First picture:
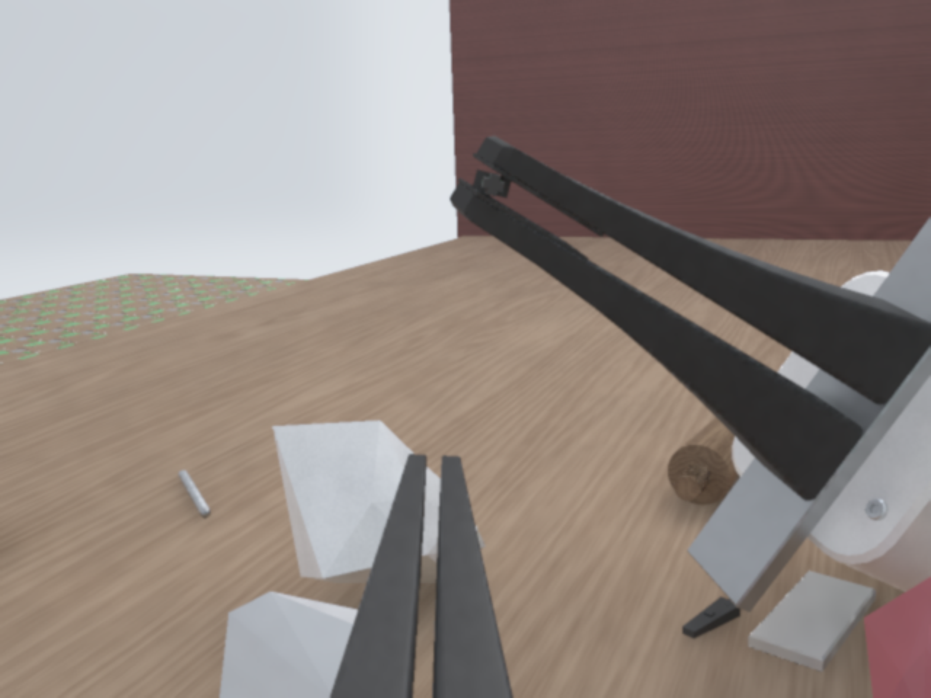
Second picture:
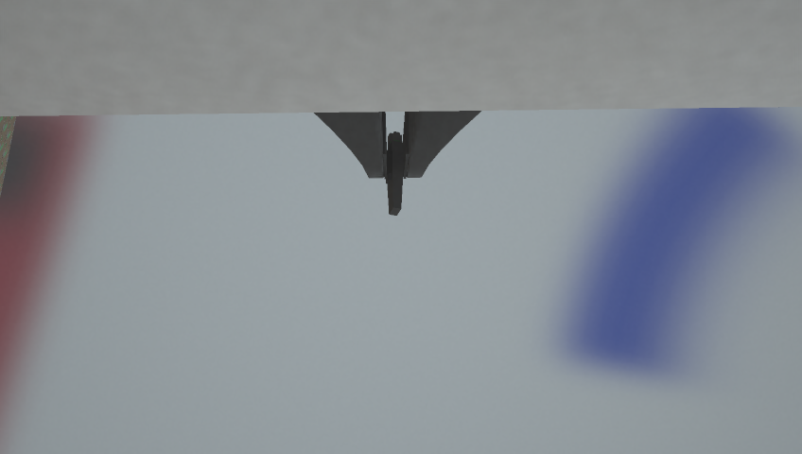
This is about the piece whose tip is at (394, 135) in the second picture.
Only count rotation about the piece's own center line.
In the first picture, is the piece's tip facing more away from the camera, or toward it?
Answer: toward
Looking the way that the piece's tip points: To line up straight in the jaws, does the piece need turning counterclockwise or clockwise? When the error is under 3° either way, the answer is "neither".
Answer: counterclockwise
